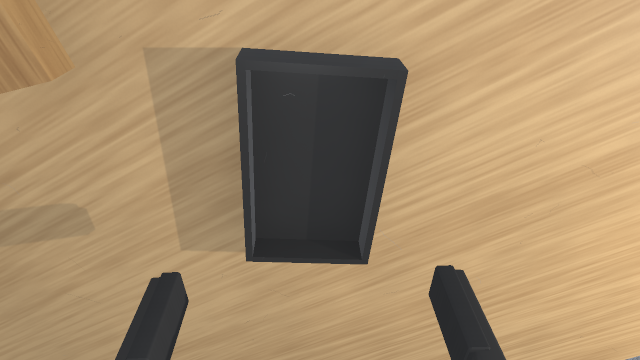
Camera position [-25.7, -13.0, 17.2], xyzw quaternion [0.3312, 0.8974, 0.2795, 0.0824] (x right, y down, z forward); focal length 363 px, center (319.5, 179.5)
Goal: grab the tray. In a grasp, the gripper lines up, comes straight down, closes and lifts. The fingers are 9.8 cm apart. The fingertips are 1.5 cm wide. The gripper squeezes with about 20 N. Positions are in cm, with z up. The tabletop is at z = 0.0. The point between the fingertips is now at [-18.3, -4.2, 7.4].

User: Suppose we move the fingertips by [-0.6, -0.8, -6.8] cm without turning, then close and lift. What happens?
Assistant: It's held firmly, and lifts cleanly.

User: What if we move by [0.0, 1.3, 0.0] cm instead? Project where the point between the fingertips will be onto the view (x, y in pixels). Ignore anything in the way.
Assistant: [329, 298]

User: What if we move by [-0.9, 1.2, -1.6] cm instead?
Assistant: [342, 259]

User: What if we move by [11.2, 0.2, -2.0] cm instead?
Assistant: [156, 348]

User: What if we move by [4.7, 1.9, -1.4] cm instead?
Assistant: [261, 323]

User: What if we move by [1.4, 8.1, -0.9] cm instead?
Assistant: [388, 356]

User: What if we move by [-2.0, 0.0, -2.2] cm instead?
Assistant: [343, 222]

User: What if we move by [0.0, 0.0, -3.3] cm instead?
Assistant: [308, 227]
